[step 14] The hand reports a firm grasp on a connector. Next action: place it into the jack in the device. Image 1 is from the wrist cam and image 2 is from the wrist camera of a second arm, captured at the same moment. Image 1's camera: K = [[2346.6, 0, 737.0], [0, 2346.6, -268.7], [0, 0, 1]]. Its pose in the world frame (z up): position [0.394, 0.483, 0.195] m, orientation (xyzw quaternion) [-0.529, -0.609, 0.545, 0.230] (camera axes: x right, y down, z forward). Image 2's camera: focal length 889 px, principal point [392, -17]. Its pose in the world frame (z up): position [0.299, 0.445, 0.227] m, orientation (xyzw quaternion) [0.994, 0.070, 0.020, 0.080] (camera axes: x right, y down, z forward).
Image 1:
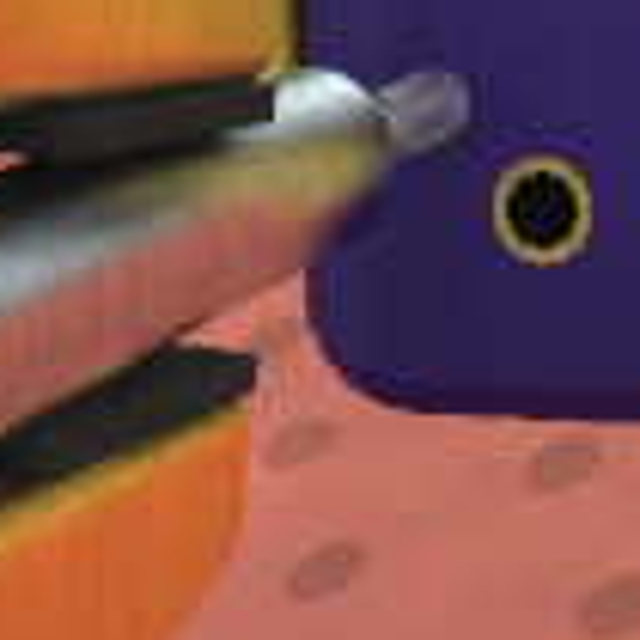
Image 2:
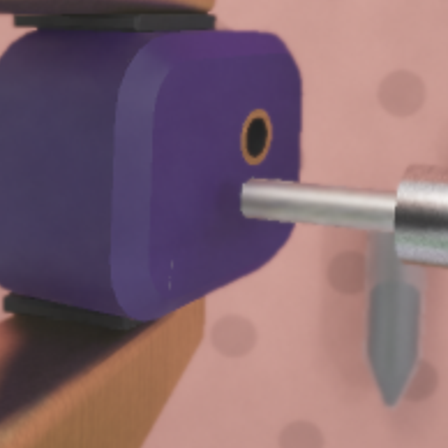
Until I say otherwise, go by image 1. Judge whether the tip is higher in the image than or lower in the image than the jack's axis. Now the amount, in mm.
8 mm higher
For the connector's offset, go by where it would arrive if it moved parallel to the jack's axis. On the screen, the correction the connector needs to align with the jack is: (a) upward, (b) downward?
(b) downward
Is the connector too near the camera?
No
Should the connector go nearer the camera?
Yes
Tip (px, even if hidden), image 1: [441, 101]
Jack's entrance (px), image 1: [542, 210]
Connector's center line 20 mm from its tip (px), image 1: [291, 168]
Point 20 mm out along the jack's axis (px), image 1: [405, 259]
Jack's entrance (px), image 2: [256, 136]
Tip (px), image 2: [245, 197]
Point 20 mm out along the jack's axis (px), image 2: [421, 154]
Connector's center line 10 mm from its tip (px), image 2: [334, 205]
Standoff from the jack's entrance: 3 mm
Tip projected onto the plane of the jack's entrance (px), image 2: [220, 194]
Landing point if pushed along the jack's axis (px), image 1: [460, 97]
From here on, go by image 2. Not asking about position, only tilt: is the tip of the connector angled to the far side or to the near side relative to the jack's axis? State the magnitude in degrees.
5° to the near side
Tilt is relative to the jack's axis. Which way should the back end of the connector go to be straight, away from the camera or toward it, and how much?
Toward the camera, 5 degrees.
